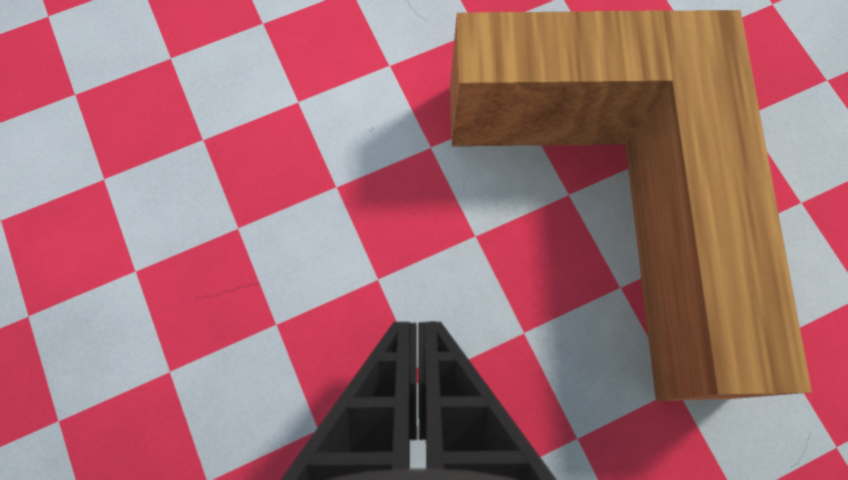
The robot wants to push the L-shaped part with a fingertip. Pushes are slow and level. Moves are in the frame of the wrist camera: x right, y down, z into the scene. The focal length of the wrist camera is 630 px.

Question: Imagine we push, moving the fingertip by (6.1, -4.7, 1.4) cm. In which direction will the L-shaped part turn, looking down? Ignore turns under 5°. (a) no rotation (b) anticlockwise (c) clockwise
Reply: b
